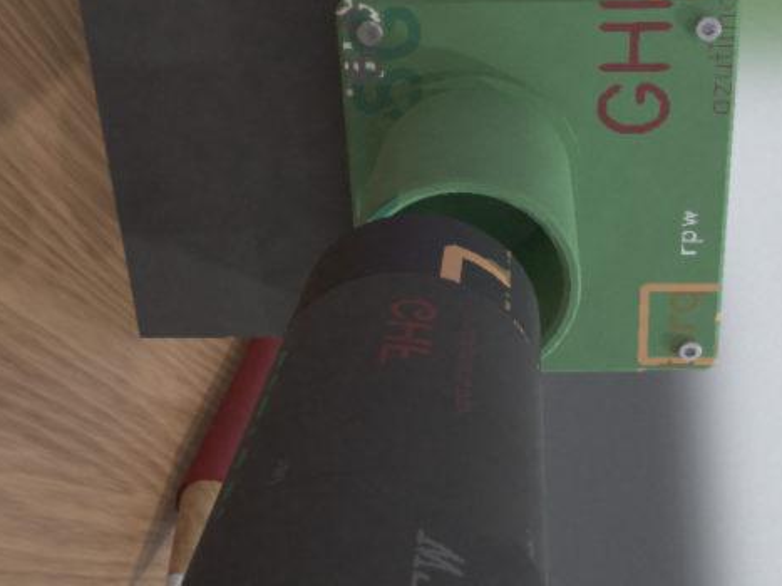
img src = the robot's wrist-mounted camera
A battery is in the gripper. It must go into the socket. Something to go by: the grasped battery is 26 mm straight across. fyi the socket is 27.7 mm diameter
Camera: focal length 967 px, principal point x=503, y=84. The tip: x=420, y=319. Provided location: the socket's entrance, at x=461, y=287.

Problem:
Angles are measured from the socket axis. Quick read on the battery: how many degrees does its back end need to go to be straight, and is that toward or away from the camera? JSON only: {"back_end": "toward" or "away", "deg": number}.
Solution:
{"back_end": "away", "deg": 2}
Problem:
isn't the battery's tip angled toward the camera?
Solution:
no
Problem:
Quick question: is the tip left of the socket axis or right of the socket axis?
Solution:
left
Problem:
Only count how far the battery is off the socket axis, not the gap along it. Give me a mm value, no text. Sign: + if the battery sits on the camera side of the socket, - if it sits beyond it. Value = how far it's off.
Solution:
9.8
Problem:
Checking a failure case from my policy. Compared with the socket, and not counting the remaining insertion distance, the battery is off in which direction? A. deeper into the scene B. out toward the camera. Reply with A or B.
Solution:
B
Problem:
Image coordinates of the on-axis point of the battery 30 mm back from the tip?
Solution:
x=382, y=526
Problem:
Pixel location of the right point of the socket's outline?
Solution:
x=563, y=300
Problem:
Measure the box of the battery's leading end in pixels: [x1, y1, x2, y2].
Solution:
[301, 212, 538, 418]
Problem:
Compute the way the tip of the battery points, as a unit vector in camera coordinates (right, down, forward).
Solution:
[0.02, -0.32, 0.95]
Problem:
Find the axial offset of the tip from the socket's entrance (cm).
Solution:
2.28 cm
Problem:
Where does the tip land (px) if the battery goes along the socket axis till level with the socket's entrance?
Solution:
x=437, y=218
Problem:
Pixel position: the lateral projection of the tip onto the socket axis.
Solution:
x=449, y=398
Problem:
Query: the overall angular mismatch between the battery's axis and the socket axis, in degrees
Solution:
2 degrees
